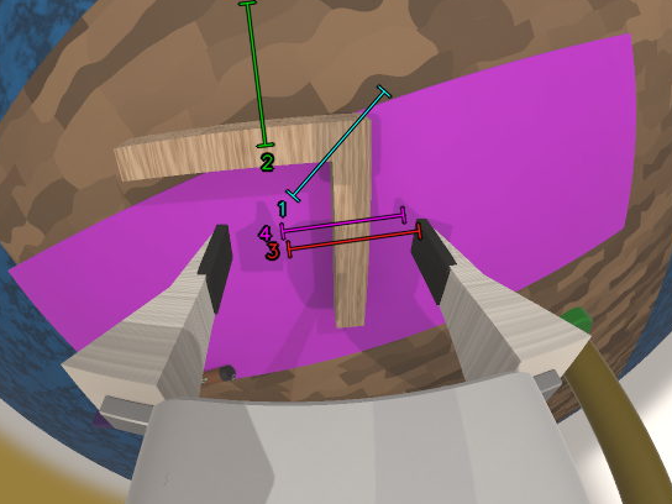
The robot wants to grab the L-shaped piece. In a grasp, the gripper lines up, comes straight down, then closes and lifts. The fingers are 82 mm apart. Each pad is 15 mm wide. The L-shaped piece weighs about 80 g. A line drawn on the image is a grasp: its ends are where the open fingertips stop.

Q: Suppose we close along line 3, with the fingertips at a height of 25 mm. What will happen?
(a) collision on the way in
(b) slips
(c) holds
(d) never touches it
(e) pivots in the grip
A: d
